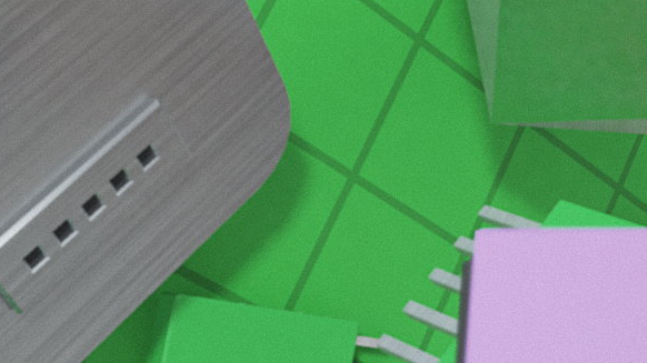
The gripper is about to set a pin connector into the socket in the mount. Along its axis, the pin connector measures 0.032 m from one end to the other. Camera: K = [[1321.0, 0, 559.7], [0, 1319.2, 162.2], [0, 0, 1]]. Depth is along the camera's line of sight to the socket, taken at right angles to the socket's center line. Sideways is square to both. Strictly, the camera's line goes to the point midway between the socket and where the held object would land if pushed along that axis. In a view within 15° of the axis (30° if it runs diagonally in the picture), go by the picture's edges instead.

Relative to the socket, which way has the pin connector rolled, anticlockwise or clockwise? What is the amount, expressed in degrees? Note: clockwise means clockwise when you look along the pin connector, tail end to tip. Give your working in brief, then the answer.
Across its tip, its midline runs from [378, 347] to [487, 208]
Matched to the socket, that would run from [375, 342] to [490, 214]
So it's rolled about 5° anticlockwise
Answer: Anticlockwise, 5°
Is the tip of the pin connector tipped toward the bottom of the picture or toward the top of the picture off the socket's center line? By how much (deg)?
Down, 3°
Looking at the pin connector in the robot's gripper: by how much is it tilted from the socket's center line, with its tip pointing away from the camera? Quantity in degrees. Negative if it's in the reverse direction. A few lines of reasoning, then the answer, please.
If it were straight, the pin connector would be seen about 56° from end-on
It's seen about 48° from end-on
Its tail end leans 56 - 48 = 8° nearer to the camera, so its tip points further from the camera
Answer: 8
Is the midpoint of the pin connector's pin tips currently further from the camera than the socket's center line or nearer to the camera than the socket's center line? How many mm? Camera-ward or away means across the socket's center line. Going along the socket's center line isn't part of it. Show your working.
Tip at [434, 276], socket at [93, 206]
Gap along the axis ≈ 35.7 mm
Pushed straight in, it lands at [156, 140]
Its miss has a component of 21.2 px further from the camera
Scale that way ≈ 8.04 px/mm
Offset = 21.2 / 8.04 = 2.6 mm
Answer: Further, 2.6 mm
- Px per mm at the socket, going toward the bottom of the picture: 10.9
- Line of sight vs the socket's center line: 43°
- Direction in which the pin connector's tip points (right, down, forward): [-0.75, -0.22, 0.62]
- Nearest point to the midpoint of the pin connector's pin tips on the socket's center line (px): [370, 358]
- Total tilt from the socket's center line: 9°
